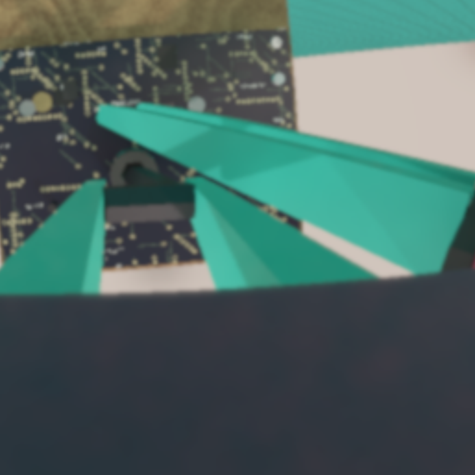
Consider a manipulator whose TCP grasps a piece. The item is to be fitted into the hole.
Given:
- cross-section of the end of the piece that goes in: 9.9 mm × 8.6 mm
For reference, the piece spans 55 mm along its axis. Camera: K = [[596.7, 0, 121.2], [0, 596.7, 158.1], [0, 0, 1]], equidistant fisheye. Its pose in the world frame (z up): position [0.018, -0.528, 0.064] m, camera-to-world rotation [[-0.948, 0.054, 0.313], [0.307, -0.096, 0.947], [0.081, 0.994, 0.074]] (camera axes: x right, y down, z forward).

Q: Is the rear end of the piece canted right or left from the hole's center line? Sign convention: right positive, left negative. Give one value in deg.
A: 9

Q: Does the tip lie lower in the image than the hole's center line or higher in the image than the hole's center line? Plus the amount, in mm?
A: 0.0 mm

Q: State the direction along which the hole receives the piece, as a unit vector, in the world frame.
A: [0.31, 0.95, 0.00]

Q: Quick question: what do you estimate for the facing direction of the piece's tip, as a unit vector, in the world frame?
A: [0.45, 0.89, -0.01]

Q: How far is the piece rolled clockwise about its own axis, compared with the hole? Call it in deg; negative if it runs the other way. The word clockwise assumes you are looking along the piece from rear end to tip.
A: 3

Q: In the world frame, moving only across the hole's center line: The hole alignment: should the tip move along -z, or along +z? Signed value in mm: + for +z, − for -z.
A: 0.0
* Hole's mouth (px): (134, 174)
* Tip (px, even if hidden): (137, 179)
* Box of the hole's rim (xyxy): [121, 161, 148, 187]
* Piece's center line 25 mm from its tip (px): (153, 188)
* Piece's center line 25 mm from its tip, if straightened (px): (139, 189)
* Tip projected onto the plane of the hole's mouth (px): (136, 174)
